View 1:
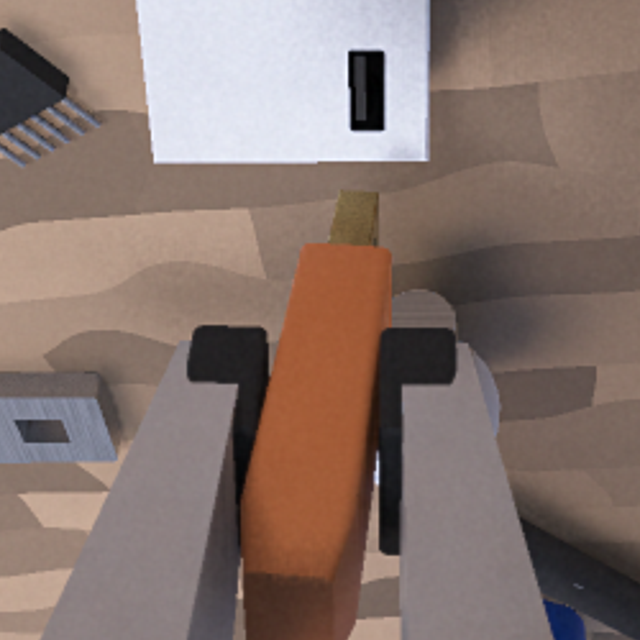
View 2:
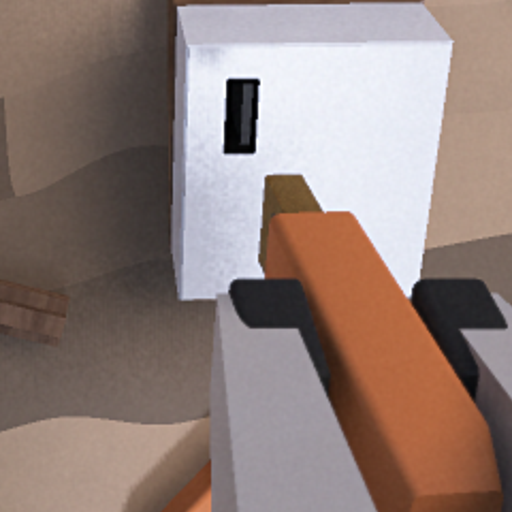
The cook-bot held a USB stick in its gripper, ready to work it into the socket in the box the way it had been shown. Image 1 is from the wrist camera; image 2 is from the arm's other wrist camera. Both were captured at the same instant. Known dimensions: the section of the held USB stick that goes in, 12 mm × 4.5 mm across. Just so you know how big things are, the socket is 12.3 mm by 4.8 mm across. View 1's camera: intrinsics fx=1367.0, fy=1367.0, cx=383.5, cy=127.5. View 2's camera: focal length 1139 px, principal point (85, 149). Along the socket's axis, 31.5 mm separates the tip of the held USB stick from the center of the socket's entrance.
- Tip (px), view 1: (359, 233)
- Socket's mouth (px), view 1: (366, 91)
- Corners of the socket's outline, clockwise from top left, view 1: (347, 50), (384, 49), (385, 131), (349, 131)
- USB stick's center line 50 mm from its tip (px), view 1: (295, 586)
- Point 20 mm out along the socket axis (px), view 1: (364, 170)
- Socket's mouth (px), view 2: (241, 117)
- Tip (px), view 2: (279, 217)
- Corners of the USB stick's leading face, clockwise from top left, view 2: (264, 173), (302, 172), (293, 260), (257, 261)
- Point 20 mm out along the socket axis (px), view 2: (260, 181)
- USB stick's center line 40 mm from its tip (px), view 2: (390, 435)
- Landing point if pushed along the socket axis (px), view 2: (245, 108)
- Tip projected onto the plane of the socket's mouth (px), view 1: (363, 99)

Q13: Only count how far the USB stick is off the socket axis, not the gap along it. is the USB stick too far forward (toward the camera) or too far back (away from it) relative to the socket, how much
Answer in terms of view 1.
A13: too far back, 1.3 mm

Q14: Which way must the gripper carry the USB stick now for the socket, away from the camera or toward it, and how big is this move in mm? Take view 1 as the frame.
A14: Toward the camera, 1.3 mm.

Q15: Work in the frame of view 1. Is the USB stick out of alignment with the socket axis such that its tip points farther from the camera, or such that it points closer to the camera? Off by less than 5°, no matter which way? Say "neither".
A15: neither

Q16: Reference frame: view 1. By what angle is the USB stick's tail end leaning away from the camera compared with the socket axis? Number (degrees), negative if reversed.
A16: 1

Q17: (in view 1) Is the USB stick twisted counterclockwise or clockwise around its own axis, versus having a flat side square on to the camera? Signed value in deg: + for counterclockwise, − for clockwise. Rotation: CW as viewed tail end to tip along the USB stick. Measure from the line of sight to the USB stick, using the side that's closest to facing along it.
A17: 8

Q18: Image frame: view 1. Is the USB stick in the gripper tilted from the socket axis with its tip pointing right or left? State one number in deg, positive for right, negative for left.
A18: 5
